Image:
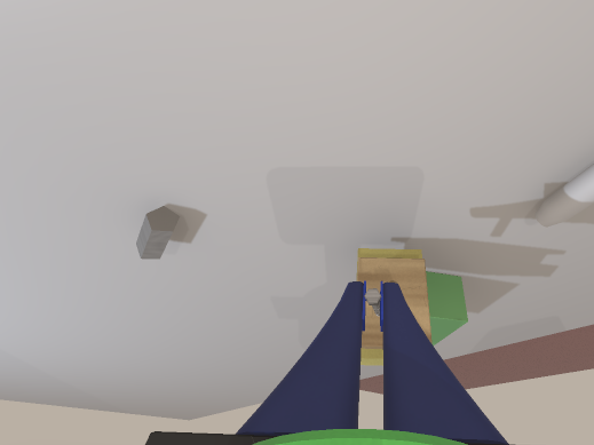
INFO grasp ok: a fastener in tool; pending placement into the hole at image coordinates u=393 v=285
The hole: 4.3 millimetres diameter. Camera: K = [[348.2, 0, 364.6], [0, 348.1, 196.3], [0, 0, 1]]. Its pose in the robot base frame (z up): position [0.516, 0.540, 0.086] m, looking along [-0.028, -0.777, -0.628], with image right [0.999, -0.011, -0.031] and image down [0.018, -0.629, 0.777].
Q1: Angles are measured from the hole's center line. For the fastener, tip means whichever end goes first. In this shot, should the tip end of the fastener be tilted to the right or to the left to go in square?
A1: It should be tilted to the left.

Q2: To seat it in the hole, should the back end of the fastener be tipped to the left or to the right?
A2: right

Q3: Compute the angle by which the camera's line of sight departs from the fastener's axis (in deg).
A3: 14

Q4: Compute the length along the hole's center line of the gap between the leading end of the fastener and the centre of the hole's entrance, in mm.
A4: 8

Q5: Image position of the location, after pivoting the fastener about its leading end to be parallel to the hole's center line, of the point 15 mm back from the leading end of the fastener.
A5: (380, 295)

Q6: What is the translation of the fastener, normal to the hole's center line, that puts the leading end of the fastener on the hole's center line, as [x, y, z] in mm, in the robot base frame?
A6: [5.8, 0.0, -14.3]

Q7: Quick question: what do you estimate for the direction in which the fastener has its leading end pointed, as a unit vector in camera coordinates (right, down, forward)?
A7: [0.13, 0.52, 0.84]

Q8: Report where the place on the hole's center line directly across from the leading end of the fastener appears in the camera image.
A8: (394, 276)

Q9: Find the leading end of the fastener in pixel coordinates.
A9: (379, 312)

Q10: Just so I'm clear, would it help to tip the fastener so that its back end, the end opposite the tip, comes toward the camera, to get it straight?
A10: No

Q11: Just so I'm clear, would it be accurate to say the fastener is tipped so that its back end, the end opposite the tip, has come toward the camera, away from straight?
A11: Yes

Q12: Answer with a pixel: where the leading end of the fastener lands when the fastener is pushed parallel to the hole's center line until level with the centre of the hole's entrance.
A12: (378, 319)

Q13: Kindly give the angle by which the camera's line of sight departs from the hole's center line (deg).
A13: 25

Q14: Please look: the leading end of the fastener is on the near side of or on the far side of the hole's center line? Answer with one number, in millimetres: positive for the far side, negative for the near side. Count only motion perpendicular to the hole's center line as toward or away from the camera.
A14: -15

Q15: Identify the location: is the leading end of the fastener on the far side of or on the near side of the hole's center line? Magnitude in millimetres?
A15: 15 mm to the near side

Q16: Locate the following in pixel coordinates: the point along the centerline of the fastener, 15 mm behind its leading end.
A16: (374, 301)

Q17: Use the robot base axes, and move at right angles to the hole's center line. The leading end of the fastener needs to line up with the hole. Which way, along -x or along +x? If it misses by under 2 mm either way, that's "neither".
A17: +x

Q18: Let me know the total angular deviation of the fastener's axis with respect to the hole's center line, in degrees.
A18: 10
